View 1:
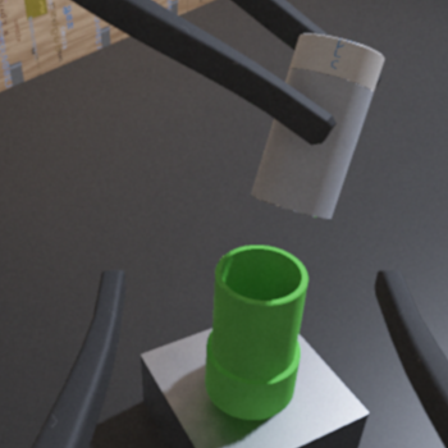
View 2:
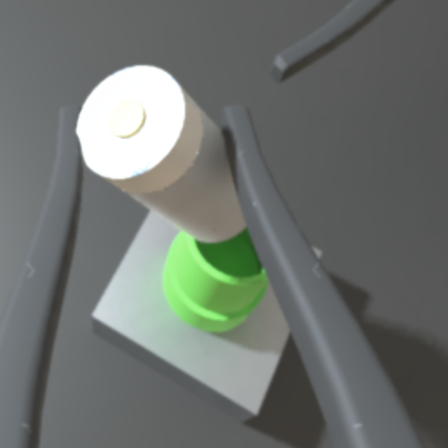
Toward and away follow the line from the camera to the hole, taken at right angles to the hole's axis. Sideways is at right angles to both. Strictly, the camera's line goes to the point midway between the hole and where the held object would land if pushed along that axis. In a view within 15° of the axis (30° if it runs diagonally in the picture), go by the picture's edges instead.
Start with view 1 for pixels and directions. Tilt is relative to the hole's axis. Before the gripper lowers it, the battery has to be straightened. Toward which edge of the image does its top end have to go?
Left
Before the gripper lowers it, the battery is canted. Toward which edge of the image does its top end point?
Right
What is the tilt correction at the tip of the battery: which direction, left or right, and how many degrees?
Right, 11°
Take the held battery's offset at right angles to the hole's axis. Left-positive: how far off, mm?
-6.6 mm
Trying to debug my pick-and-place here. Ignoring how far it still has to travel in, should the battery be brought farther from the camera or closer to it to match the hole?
Closer
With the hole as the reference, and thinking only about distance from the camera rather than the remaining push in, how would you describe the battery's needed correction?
Closer to the camera
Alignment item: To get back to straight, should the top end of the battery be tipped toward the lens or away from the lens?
The top end should be tipped 28° toward the lens.
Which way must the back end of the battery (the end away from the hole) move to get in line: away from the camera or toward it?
Toward it
